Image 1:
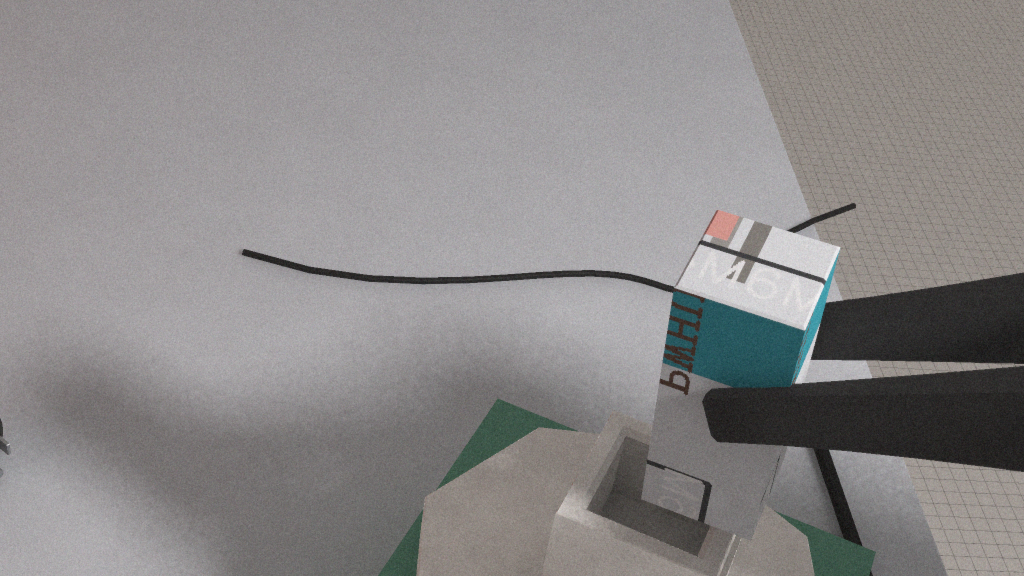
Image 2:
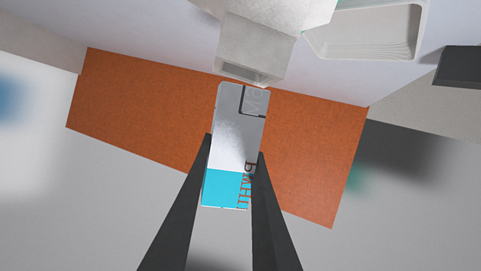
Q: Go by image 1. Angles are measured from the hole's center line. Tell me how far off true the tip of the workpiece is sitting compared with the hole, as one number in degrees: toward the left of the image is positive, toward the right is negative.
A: -4°
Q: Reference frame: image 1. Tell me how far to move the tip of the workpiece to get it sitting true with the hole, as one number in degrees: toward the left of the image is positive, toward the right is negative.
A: 4°
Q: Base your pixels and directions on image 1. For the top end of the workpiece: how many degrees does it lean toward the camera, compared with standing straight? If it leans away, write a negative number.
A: +6°
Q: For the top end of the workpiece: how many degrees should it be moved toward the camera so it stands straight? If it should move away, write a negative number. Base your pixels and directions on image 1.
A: -6°
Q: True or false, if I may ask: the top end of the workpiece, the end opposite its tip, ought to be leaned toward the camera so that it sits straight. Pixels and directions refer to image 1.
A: False
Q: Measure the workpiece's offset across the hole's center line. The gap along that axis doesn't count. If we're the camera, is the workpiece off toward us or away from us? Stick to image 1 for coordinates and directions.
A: toward us
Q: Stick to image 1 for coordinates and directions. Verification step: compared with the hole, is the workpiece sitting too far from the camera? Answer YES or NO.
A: NO
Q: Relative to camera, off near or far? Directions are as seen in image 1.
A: Near
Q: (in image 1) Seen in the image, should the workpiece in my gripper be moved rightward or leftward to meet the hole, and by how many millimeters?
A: Leftward, 14.3 mm
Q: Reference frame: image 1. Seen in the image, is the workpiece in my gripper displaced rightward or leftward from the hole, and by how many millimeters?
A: Rightward, 14.3 mm
